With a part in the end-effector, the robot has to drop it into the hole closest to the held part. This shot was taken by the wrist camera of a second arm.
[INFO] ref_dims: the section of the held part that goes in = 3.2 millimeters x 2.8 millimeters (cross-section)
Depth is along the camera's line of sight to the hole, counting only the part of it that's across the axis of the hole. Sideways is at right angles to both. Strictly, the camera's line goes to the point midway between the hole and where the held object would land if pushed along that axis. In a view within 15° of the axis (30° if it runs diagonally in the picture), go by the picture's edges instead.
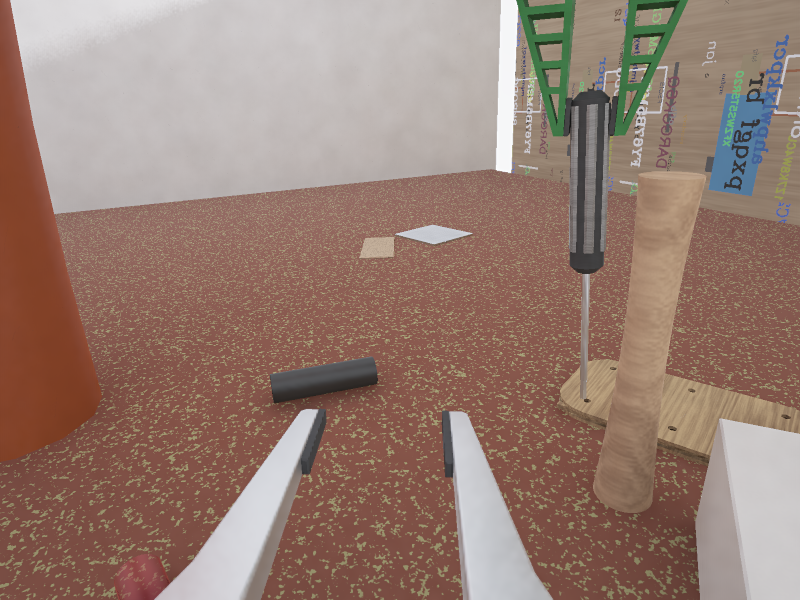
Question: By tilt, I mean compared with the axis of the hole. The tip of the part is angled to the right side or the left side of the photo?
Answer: It is angled to the right side.
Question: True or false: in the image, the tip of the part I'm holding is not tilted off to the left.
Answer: True
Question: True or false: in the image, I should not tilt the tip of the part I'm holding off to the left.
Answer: False
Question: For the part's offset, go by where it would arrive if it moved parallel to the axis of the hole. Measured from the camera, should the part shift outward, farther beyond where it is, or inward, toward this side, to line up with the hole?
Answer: Outward
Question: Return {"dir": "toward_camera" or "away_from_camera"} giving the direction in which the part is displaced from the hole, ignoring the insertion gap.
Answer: {"dir": "toward_camera"}
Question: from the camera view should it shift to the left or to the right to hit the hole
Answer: to the right
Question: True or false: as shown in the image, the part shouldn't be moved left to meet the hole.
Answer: True
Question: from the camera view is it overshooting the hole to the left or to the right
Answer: to the left
